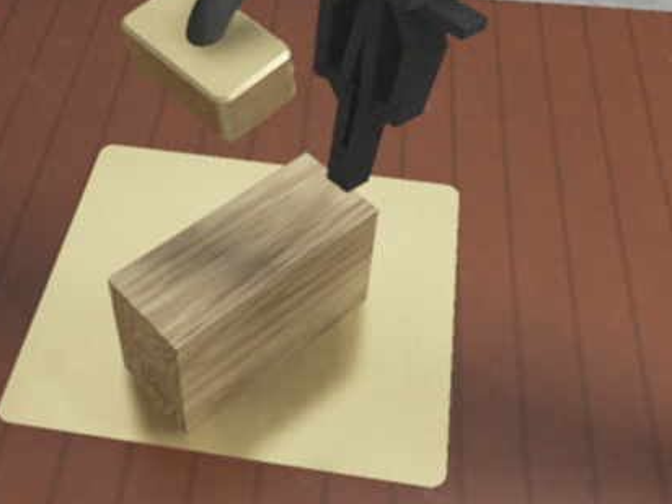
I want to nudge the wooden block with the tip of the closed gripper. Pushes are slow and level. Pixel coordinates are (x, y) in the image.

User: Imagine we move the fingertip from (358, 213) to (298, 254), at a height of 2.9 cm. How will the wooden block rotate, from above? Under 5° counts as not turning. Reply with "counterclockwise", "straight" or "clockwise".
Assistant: straight
